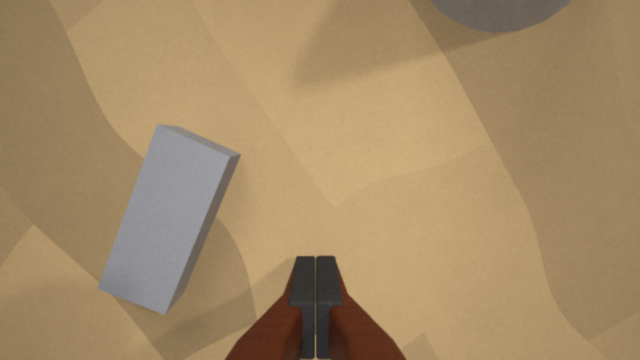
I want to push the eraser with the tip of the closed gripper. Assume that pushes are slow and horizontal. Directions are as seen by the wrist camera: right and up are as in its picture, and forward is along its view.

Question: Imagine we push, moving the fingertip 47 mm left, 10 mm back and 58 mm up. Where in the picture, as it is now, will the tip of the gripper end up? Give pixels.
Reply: (170, 109)

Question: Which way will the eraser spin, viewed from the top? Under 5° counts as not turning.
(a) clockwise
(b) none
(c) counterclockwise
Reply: c

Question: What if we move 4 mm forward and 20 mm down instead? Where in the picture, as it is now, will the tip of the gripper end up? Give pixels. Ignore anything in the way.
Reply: (315, 327)
